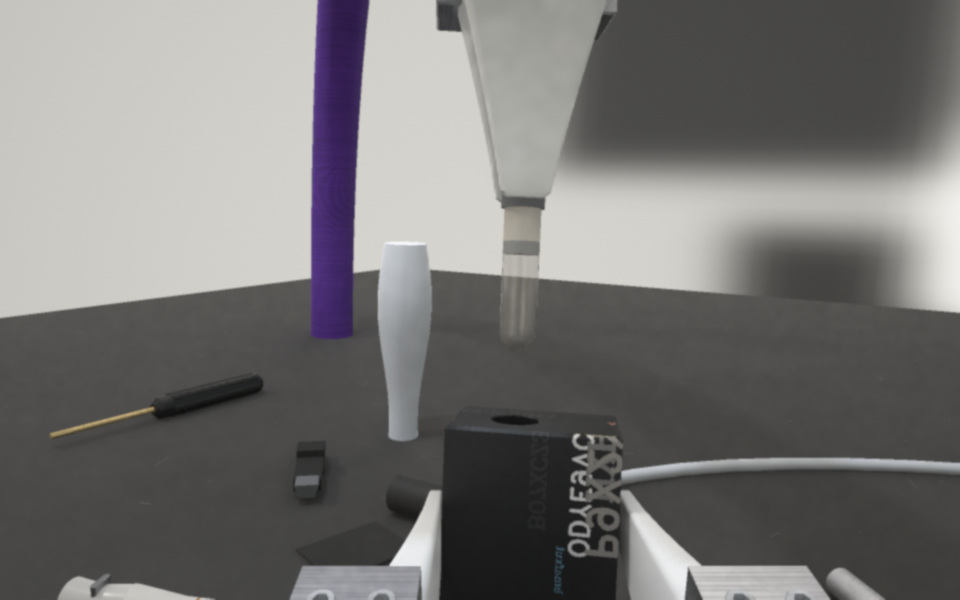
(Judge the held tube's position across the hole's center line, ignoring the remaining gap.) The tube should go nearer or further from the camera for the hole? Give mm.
Nearer, 5.3 mm.
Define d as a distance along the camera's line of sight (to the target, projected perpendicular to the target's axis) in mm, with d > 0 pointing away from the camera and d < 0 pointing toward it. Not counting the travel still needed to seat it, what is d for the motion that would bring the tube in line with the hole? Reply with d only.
-5.3
